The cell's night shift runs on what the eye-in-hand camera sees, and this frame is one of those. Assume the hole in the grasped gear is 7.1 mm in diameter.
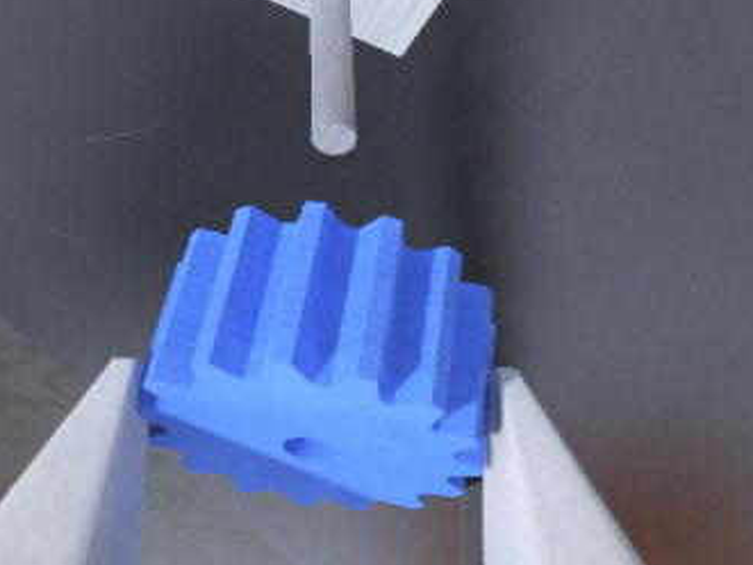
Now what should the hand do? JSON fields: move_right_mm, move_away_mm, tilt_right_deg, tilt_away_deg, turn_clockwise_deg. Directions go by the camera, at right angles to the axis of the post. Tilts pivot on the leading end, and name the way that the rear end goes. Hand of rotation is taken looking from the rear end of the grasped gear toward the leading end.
{"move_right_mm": 0.0, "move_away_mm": 0.0, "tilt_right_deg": 11, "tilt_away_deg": 1, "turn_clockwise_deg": 0}
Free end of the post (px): (333, 139)
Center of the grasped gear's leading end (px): (338, 307)
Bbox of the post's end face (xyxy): [311, 123, 355, 154]
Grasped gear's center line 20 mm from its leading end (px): (312, 439)
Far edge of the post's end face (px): (334, 154)
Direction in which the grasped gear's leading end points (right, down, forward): [0.10, -0.86, 0.50]
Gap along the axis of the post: 30.8 mm
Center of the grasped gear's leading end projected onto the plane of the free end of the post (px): (333, 139)
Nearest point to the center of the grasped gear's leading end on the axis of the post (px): (338, 307)
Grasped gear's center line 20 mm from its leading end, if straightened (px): (341, 442)
